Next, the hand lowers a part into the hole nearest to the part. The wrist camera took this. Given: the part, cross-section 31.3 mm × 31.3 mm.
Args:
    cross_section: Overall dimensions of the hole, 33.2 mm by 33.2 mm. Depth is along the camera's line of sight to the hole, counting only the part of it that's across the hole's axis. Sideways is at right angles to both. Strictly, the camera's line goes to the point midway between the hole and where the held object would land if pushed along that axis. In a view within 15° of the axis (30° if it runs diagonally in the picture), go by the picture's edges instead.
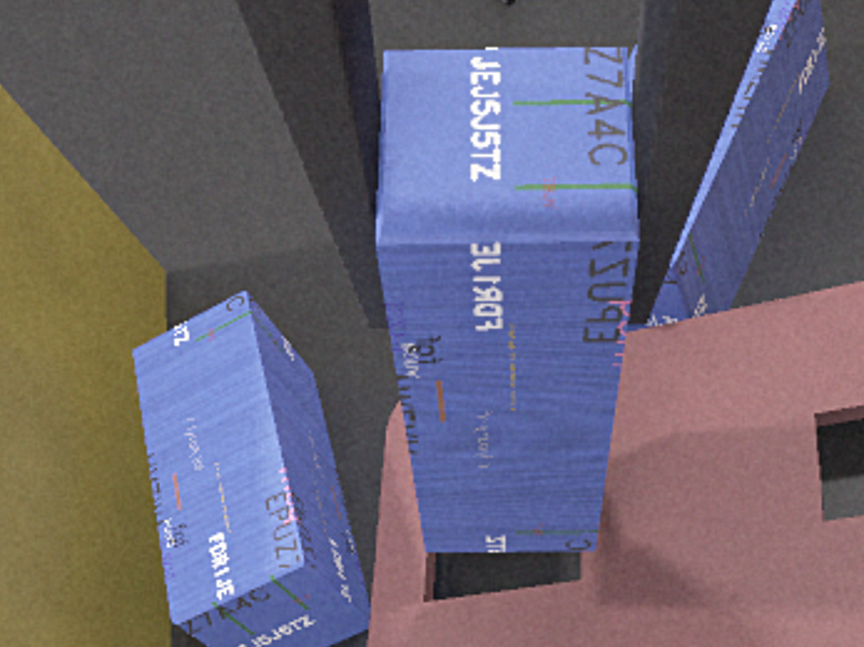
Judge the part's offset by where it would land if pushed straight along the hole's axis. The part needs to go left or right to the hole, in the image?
Left

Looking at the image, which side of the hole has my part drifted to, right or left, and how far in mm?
Right, 5.2 mm

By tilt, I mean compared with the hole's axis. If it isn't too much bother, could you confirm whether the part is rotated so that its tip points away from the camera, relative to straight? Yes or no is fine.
Yes

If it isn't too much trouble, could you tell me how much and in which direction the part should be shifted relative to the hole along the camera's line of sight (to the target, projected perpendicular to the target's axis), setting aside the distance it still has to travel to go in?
3.7 mm away from the camera

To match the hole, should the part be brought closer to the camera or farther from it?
Farther

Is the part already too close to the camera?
Yes

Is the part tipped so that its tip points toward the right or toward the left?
Its tip points toward the left.

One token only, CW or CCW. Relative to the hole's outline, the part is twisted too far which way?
CCW

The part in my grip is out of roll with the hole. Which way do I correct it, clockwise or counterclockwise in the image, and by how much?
Clockwise, by 2.0°.

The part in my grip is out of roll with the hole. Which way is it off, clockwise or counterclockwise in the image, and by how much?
Counterclockwise, by 2.0°.
